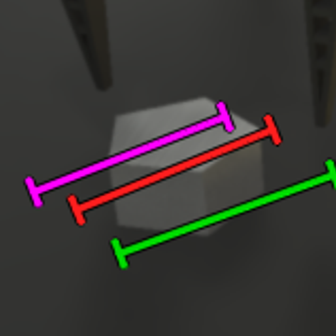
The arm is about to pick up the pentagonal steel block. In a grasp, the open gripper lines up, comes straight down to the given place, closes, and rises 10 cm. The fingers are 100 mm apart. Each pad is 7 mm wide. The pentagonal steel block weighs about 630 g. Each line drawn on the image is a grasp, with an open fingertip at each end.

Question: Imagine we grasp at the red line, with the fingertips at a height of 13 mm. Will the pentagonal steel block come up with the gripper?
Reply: Yes.
